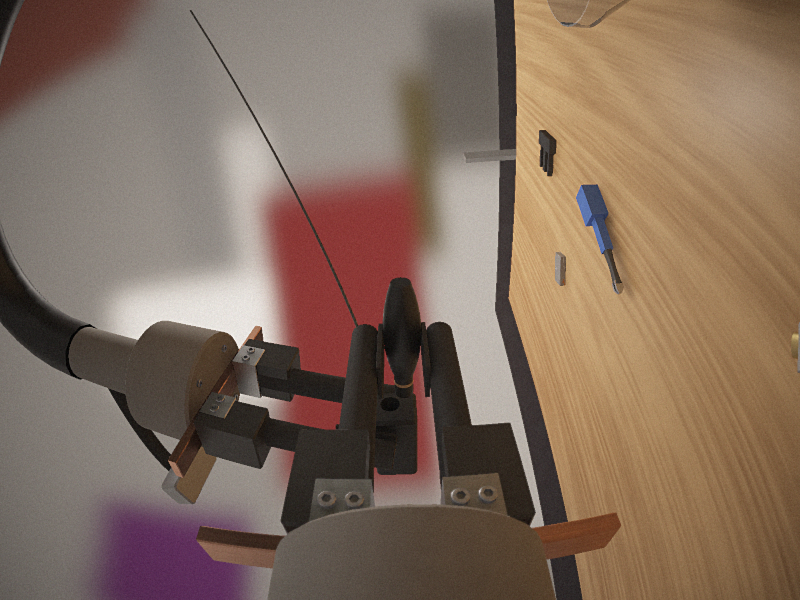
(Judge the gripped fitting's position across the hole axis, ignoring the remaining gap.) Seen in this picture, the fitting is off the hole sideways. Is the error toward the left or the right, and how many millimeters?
Toward the right, 8 mm
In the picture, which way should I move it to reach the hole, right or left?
left
